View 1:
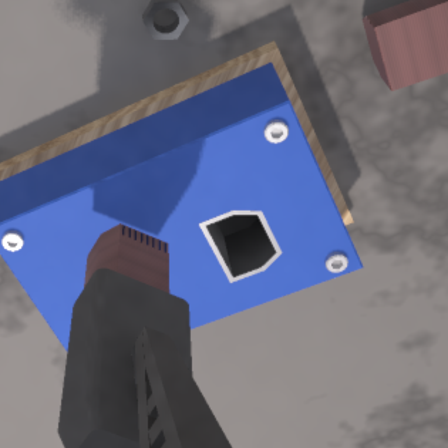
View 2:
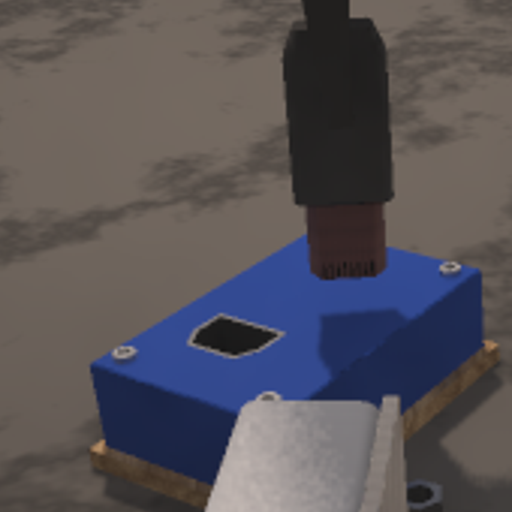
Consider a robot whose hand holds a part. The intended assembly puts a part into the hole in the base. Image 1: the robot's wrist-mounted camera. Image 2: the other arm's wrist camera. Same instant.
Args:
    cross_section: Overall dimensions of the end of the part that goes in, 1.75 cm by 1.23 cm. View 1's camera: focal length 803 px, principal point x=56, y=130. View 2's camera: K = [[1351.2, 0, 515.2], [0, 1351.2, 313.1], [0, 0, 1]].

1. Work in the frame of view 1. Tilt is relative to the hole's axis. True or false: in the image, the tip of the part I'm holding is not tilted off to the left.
True
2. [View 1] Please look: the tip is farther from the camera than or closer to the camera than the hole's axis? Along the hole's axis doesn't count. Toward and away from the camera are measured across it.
closer
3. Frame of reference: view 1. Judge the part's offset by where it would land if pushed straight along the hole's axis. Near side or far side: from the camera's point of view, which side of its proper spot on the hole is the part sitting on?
Near side
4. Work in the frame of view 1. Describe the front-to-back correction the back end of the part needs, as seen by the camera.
Leaning toward the camera
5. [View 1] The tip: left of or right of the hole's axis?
left
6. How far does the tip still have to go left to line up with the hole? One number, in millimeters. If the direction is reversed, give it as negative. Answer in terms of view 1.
-26.1
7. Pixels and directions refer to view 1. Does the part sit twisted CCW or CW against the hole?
It sits twisted 38° CCW.
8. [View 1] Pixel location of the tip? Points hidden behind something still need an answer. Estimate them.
x=132, y=250
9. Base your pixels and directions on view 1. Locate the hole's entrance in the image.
x=243, y=243
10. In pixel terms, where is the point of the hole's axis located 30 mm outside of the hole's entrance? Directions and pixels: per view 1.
x=265, y=326
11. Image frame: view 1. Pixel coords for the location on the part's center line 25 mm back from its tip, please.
x=129, y=330
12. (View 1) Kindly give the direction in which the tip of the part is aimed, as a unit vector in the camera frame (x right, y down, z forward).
[0.10, -0.53, 0.84]
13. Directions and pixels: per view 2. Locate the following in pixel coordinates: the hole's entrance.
x=231, y=337
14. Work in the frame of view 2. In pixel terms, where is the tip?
x=348, y=268
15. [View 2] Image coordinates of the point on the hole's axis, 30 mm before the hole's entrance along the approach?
x=214, y=216
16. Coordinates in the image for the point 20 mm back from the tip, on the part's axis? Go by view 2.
x=343, y=185
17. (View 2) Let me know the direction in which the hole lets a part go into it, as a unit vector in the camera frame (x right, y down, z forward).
[0.03, 0.88, 0.48]
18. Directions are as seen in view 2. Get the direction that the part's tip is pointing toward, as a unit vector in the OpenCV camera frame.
[0.01, 0.92, 0.40]
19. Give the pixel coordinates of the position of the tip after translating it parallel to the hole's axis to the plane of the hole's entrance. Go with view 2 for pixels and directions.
x=353, y=314
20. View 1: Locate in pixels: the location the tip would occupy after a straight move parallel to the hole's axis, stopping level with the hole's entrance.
x=131, y=222
